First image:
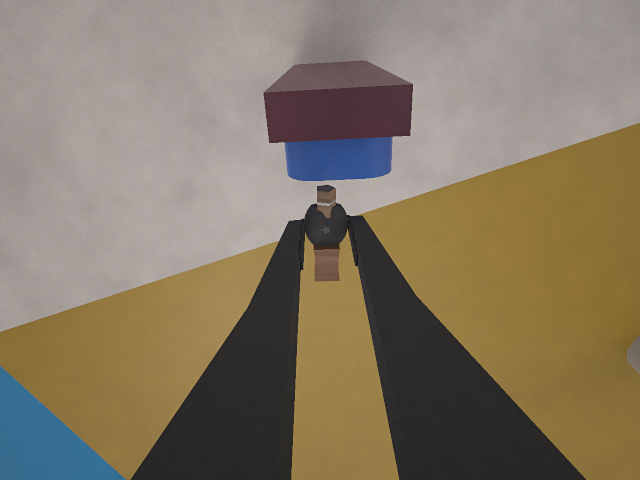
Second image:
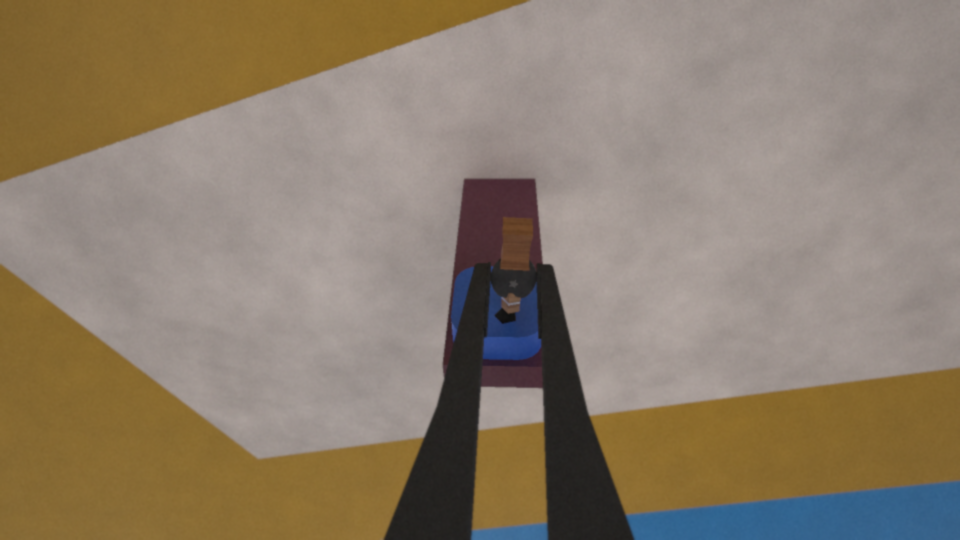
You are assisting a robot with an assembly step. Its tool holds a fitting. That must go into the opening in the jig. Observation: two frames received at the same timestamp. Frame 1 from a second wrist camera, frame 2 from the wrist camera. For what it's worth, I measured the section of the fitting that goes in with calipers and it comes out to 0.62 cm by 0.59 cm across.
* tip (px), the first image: [325, 188]
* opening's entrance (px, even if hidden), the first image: [329, 170]
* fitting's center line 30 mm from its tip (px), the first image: [326, 269]
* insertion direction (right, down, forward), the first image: [-0.05, -0.88, -0.46]
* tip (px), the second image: [511, 307]
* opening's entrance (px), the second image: [505, 315]
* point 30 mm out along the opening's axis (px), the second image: [508, 246]
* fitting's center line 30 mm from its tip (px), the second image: [517, 232]
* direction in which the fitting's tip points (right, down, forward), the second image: [-0.02, 0.77, 0.64]
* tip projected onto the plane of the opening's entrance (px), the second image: [510, 317]
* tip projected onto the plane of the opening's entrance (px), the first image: [324, 171]
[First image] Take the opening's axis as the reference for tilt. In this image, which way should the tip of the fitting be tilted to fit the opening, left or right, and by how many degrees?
Left, 2 degrees
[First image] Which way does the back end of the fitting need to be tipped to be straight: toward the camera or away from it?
The back end needs to be tipped toward the camera.
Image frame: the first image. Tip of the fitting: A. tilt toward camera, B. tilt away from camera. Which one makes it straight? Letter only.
B
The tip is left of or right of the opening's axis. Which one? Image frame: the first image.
left
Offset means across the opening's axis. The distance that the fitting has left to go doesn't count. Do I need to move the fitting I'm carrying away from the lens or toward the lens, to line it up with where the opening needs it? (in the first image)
I need to move it away from the lens.
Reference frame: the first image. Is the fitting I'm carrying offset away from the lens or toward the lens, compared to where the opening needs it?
It's offset toward the lens.
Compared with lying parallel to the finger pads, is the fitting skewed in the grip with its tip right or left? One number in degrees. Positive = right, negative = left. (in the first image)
+3
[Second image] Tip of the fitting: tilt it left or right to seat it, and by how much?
Right by 2°
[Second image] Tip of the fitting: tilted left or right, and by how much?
Left by 2°
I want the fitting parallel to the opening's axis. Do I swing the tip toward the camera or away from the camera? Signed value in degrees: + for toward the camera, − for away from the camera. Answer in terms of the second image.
-3
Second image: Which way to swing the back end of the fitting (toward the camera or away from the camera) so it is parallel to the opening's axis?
toward
